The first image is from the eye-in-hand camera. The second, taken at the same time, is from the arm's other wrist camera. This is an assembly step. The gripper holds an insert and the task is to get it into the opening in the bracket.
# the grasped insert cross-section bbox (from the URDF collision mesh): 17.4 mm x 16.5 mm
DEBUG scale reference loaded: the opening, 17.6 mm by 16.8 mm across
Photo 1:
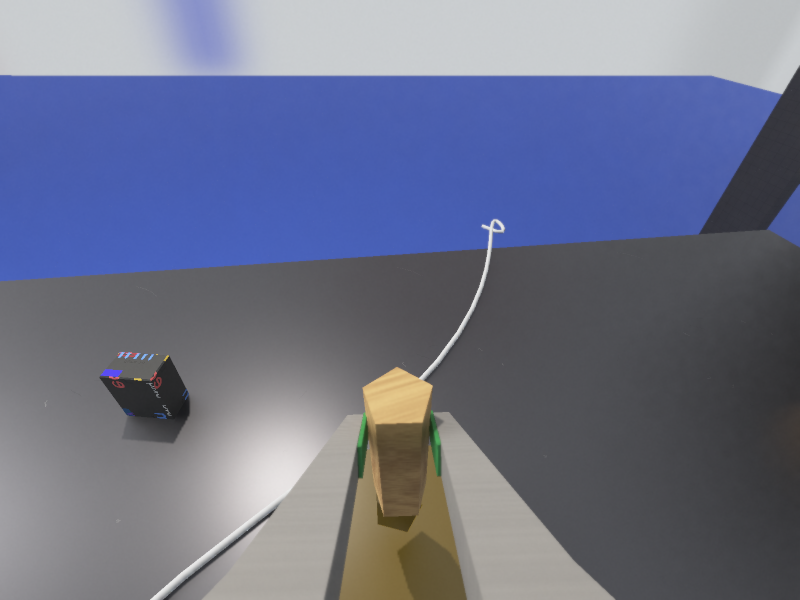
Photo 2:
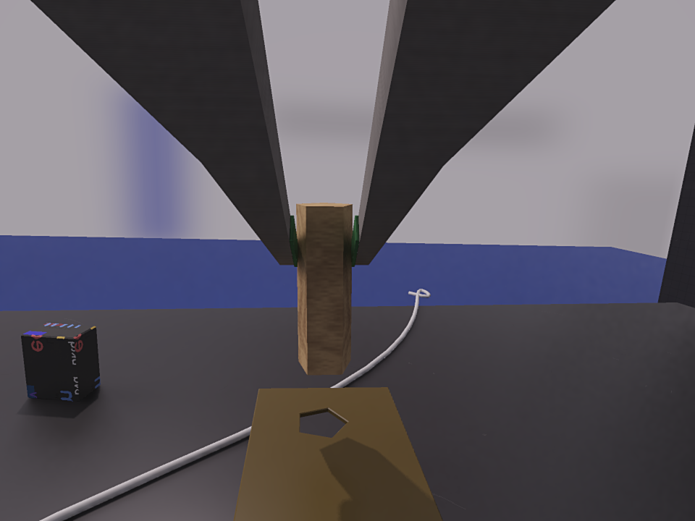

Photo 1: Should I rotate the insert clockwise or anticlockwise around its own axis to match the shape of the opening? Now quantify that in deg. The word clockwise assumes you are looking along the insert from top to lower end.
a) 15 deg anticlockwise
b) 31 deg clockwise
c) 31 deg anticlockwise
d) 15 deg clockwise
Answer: d
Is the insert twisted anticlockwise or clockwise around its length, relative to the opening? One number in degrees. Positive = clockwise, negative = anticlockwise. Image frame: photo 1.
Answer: -15
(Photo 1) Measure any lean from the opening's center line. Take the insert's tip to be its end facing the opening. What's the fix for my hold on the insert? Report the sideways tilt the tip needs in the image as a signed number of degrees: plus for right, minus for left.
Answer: -2°
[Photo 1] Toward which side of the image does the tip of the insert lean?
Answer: Right
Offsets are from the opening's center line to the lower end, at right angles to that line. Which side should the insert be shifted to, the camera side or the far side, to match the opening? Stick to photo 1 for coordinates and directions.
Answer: The far side, 5.2 mm.
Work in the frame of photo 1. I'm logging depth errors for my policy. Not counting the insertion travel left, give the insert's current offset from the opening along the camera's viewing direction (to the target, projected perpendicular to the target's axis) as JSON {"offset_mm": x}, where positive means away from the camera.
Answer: {"offset_mm": -5.2}
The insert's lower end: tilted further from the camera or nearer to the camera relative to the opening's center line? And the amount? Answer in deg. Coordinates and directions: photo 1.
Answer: 0 deg
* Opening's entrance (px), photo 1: (397, 506)
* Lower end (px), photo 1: (400, 492)
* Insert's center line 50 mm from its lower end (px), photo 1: (398, 400)
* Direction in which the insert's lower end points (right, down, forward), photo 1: [0.01, 0.77, 0.64]
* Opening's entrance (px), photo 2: (321, 421)
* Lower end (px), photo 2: (324, 364)
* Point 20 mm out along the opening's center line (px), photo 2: (323, 368)
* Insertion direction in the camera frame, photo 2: [-0.05, 0.98, 0.20]
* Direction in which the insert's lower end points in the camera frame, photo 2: [-0.01, 0.98, 0.20]
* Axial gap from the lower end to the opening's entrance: 24.3 mm
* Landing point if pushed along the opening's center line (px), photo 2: (321, 431)
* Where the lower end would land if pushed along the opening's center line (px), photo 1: (398, 521)
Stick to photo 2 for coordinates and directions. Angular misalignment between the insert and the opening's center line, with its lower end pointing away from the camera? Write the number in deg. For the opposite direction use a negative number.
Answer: 0
